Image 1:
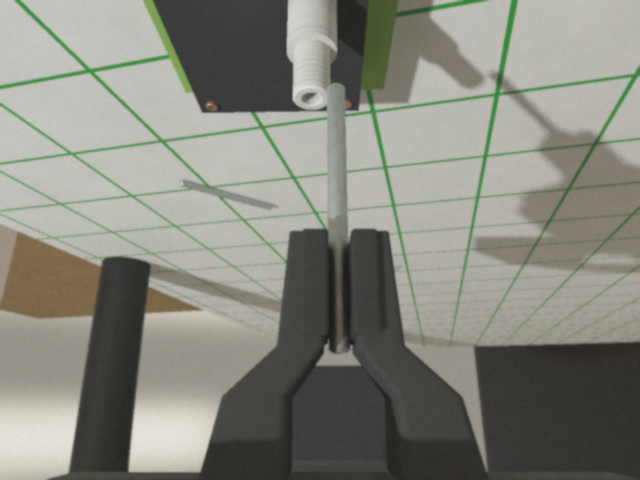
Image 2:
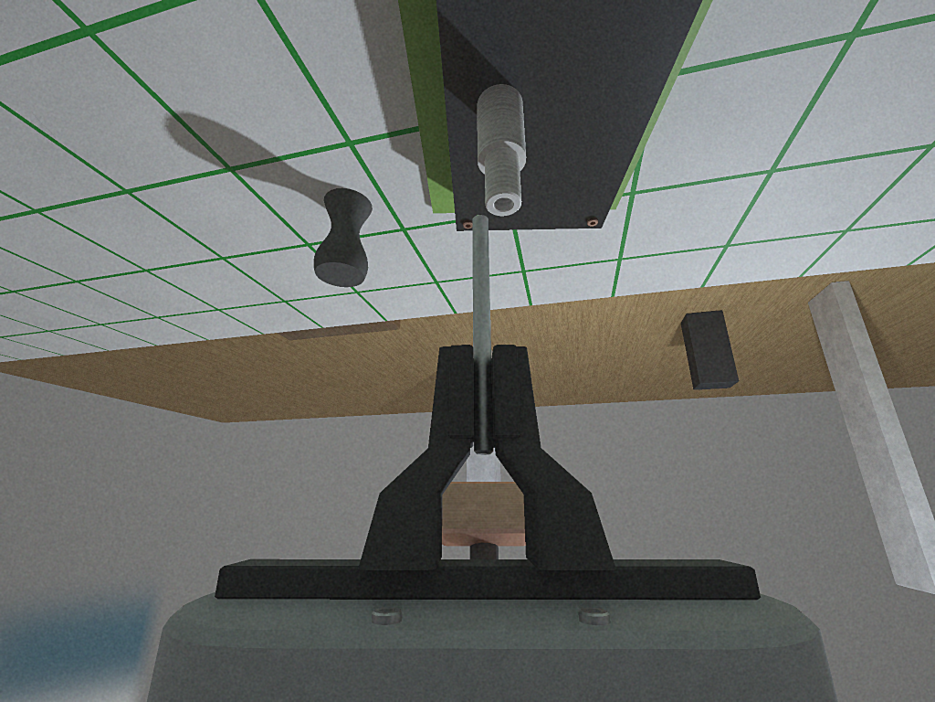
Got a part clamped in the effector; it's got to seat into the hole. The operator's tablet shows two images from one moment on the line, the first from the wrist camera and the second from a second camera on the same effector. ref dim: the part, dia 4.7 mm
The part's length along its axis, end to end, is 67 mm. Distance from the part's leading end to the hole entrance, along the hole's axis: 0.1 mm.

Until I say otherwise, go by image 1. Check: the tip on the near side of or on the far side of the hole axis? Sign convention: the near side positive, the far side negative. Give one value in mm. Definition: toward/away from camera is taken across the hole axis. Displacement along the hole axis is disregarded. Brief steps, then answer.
Image 1: tip at (335, 86), hole at (311, 99)
Image 2: tip at (480, 218), hole at (503, 205)
Let g be the gap along the axis, d the offset away from image 1's camera, and s the offset to the right in image 1
s ≈ 6.4 mm
In image 1 it looks -3.2 mm out along the axis: 0.8 g + 0.6 d - 0.02 s = -3.2
In image 2 it looks 3.1 mm out along the axis: 0.77 g - 0.63 d - 0.06 s = 3.1
Solving: g = 0.2 mm, d = -5.3 mm
Answer: 5.3
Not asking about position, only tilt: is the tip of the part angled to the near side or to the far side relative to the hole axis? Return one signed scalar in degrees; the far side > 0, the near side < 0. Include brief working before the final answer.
If it were straight, the part would be seen about 52° from end-on
It's seen about 52° from end-on
Its tail end leans 52 - 52 = 0°
Answer: 0
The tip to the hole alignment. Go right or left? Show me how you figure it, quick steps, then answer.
Tip at (335, 86), hole at (311, 99)
Gap along the axis ≈ 0.1 mm
Pushed straight in, it lands at (335, 86)
Its miss has a component of 24.2 px right
Scale that way ≈ 3.8 px/mm
Offset = 24.2 / 3.8 = 6.4 mm
Answer: left
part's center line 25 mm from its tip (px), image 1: (337, 173)
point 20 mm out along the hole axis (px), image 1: (311, 165)
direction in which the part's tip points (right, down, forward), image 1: [0.00, -0.94, 0.34]
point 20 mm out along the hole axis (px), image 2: (505, 267)
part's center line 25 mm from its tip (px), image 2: (481, 294)
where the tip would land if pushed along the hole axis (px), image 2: (480, 217)
